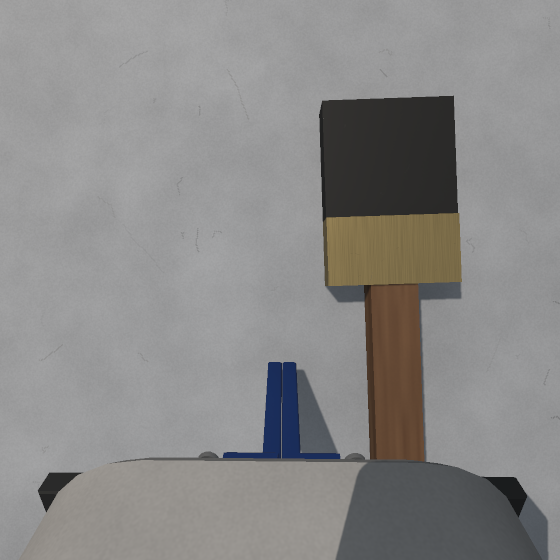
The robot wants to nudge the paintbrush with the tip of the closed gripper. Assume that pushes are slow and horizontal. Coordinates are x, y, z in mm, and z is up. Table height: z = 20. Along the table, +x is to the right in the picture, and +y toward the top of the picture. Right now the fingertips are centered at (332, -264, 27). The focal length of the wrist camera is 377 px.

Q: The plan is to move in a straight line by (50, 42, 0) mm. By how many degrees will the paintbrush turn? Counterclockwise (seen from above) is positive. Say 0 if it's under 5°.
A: 0

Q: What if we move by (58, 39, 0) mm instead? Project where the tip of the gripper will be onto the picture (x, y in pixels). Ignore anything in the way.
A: (428, 273)

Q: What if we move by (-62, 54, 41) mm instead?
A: (67, 215)

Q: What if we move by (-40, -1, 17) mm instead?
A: (168, 385)

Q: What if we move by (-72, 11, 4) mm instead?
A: (94, 344)
